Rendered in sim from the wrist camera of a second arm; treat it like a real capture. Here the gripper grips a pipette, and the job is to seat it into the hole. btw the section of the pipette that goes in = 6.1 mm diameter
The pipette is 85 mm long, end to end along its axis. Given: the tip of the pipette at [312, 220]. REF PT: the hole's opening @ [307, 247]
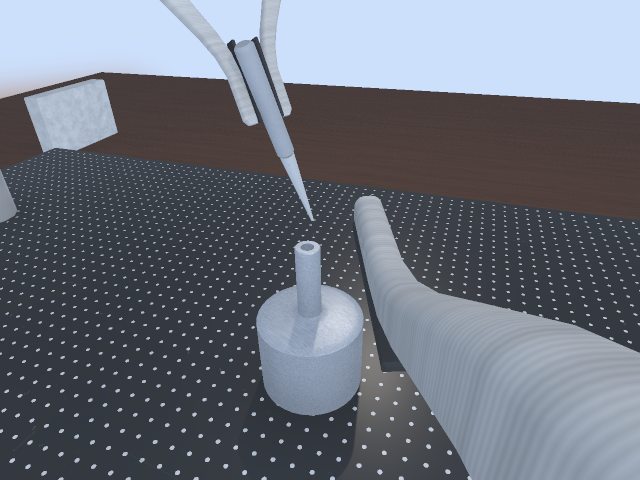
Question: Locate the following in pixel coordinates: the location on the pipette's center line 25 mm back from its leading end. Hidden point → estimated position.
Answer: [296, 180]

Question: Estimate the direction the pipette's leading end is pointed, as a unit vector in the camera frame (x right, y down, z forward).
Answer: [0.25, 0.64, 0.72]

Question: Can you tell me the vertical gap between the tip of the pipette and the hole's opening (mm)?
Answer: 16.2

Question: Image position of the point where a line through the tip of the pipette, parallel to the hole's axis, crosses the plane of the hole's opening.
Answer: [313, 249]

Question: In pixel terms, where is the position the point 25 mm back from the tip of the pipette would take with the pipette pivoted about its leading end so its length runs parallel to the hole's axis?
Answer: [311, 170]

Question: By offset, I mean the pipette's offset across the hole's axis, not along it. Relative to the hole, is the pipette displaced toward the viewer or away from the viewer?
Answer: Toward the viewer

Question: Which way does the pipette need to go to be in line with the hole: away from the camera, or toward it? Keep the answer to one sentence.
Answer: It needs to go away from the camera.

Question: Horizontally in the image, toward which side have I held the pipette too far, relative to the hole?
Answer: The right.

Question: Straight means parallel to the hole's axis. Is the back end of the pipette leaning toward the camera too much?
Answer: Yes

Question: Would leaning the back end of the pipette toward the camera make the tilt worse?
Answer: Yes

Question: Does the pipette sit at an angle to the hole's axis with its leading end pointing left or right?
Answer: Right
